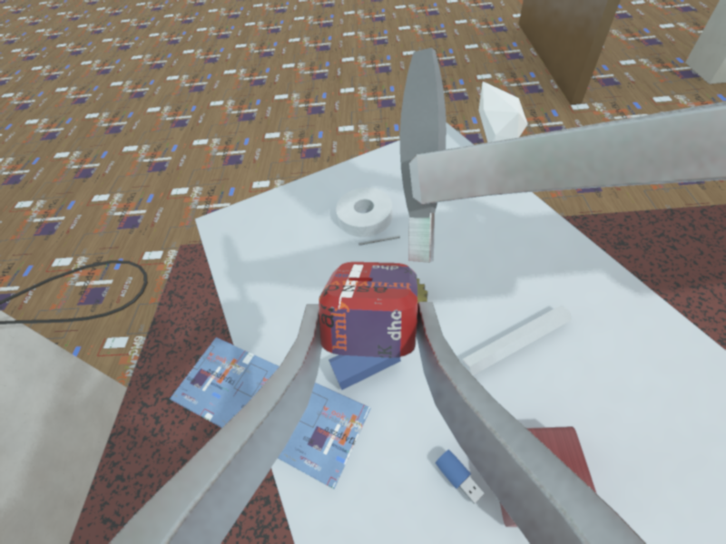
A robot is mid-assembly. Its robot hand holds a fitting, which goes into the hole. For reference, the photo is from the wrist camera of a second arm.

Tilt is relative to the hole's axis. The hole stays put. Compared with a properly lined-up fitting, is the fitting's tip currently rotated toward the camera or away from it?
The tip is rotated 9.4° toward the camera.

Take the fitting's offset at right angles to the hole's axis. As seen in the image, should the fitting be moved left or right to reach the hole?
Left

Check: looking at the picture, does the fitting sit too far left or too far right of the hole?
Too far right

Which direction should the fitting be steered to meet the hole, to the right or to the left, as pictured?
It should be steered to the left.
